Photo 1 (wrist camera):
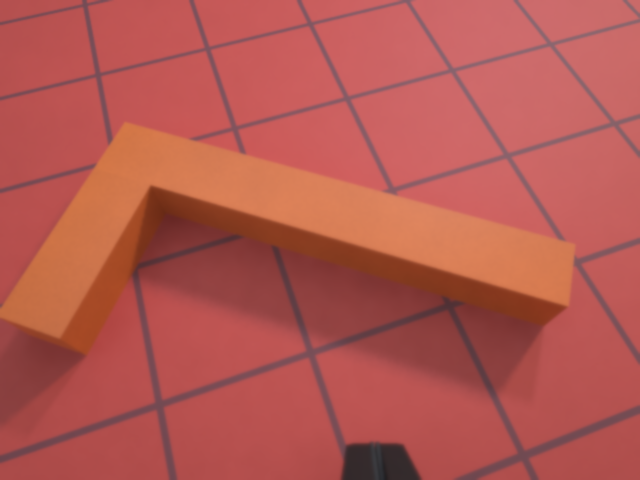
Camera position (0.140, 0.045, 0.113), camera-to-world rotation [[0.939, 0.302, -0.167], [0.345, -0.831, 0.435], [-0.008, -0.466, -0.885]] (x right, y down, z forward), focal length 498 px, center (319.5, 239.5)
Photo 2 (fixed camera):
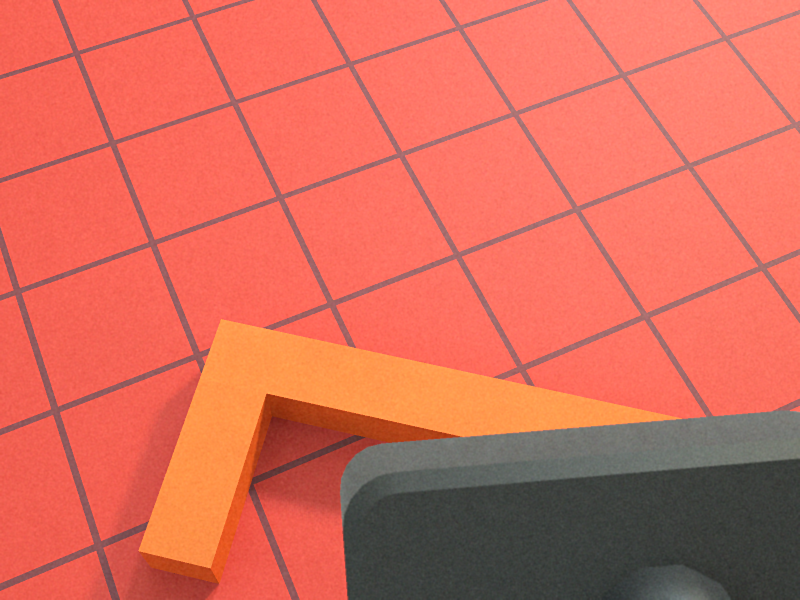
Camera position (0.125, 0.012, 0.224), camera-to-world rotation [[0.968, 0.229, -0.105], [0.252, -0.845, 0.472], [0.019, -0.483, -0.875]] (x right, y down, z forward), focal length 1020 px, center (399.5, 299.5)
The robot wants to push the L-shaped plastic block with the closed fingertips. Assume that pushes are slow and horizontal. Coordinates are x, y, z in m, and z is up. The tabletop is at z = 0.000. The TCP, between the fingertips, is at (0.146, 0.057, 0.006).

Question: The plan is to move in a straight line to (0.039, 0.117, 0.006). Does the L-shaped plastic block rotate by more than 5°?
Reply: Yes.

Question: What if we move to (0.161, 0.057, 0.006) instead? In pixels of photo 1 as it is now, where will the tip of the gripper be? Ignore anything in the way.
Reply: (448, 479)
